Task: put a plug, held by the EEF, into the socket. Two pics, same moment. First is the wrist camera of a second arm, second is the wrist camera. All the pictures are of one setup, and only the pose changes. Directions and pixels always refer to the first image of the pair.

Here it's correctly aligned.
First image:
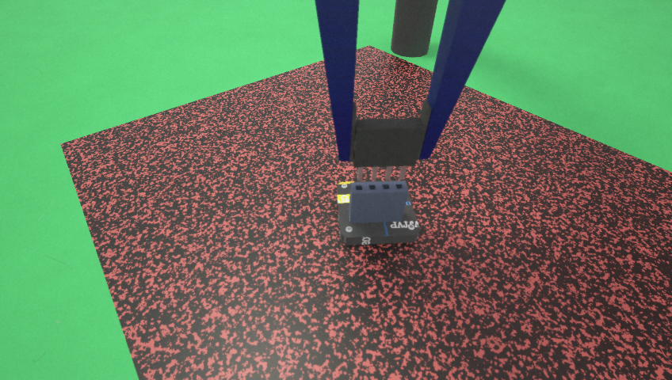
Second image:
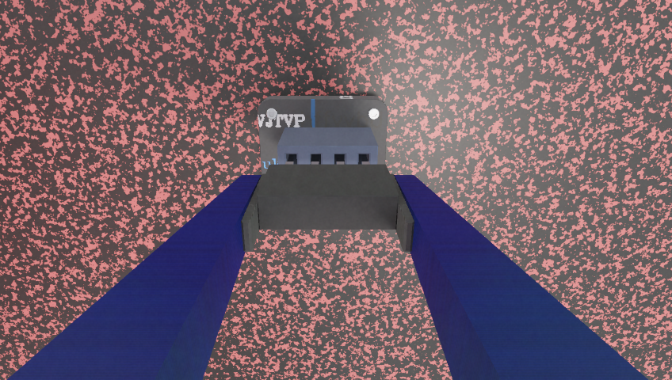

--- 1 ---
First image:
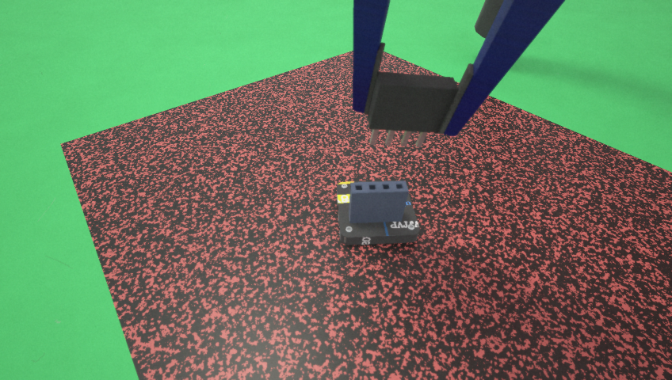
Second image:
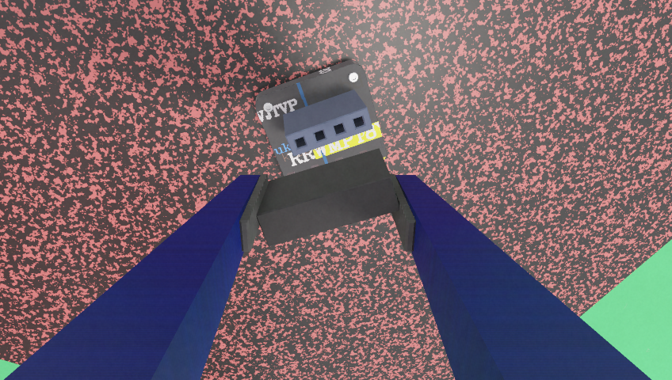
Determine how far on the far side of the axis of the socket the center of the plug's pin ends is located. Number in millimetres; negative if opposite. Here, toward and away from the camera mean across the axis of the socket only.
-1.0
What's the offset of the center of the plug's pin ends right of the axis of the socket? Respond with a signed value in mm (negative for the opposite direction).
+4.8
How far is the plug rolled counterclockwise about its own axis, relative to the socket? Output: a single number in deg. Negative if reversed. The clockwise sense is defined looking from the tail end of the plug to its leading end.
-1
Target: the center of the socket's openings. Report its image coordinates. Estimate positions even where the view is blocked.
x=379, y=186
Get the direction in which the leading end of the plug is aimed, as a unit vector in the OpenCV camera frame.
[-0.10, 0.60, 0.79]

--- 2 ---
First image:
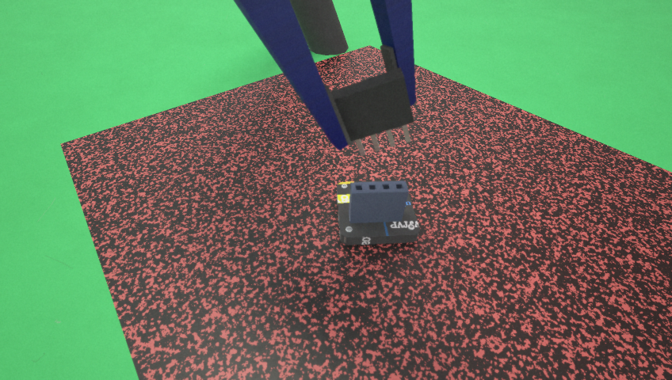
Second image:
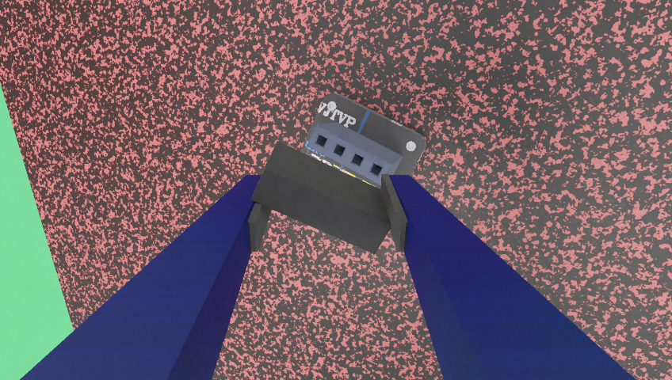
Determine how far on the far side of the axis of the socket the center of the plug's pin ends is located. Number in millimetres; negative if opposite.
0.0
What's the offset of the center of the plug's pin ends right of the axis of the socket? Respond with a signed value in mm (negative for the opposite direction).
0.0
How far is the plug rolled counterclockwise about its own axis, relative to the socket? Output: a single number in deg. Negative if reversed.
-3
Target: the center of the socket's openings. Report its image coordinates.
x=379, y=186
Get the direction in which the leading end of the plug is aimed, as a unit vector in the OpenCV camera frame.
[0.35, 0.67, 0.66]

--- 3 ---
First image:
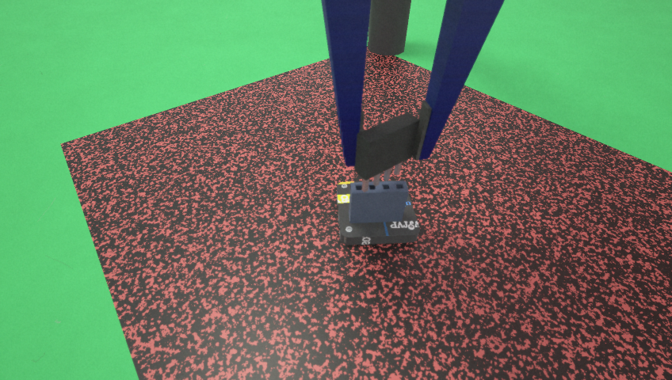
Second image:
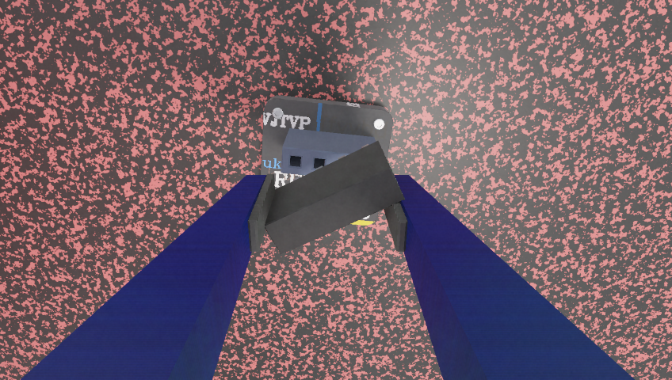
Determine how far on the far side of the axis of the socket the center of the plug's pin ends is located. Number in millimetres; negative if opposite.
-1.9
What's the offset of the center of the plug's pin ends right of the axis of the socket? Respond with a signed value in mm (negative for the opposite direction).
+0.6
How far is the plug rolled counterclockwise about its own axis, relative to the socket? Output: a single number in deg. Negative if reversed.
+33
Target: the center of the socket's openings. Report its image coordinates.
x=379, y=186
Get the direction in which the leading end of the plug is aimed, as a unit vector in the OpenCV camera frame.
[-0.01, 0.71, 0.71]

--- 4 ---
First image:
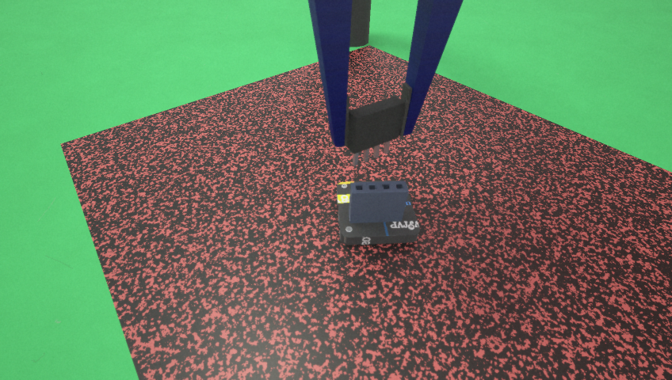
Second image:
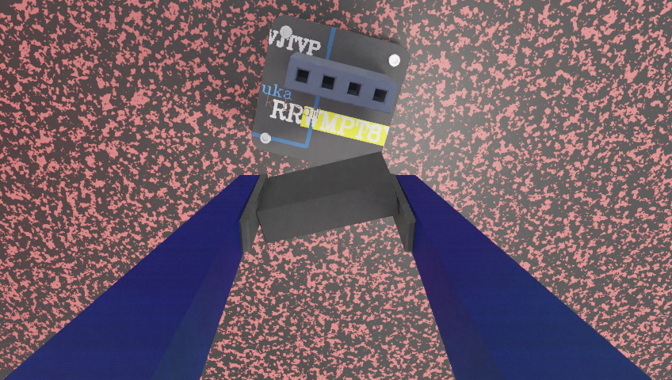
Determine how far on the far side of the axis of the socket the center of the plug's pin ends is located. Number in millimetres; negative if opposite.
+23.5
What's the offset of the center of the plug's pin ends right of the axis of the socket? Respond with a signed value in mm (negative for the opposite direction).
-7.4
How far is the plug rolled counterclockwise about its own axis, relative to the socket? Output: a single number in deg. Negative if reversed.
+28
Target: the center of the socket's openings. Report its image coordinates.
x=379, y=186
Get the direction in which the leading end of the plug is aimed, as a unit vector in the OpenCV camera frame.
[-0.01, 0.71, 0.71]

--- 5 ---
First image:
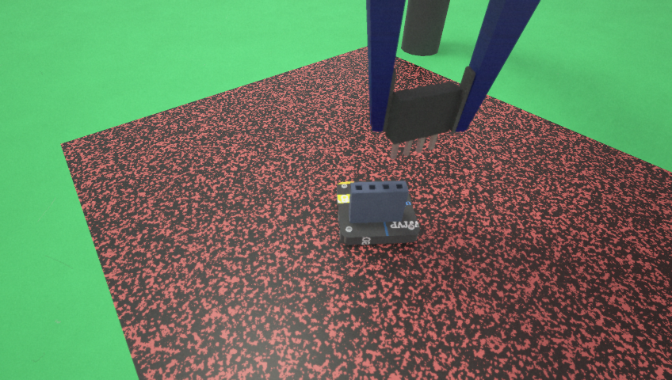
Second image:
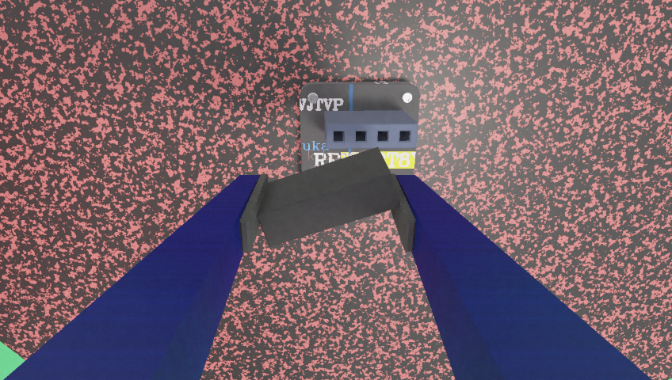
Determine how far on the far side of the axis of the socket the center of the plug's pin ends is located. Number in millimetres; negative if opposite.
+9.5
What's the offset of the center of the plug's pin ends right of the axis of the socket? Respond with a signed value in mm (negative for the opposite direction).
+14.4
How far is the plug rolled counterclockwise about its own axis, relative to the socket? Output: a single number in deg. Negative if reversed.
+19
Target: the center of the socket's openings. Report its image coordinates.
x=379, y=186
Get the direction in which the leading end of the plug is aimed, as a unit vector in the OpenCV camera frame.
[-0.03, 0.70, 0.71]
